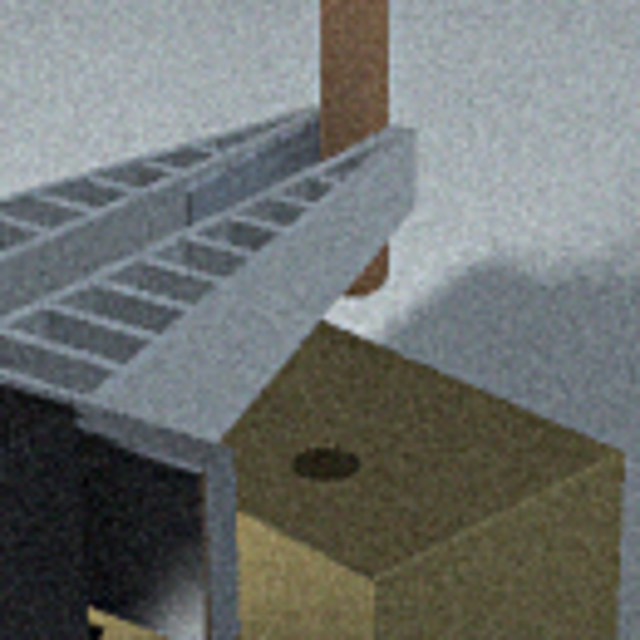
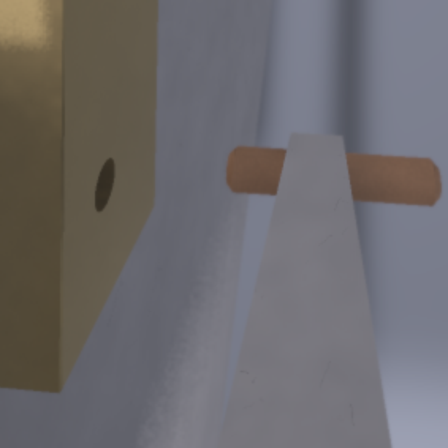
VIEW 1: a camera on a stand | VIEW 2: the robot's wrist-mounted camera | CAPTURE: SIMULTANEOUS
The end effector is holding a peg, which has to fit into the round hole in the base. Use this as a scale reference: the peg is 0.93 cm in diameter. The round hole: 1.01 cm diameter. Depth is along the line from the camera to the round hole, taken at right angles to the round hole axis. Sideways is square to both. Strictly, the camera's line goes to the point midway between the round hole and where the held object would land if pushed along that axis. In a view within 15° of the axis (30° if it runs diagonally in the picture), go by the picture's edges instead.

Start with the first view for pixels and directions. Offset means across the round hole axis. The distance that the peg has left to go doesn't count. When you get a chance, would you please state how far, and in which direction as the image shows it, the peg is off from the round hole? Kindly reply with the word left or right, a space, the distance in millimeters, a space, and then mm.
right 4.5 mm
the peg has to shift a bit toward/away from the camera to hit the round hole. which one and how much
toward, 5.6 mm
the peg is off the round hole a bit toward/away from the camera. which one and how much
away, 5.6 mm
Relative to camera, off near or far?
Far
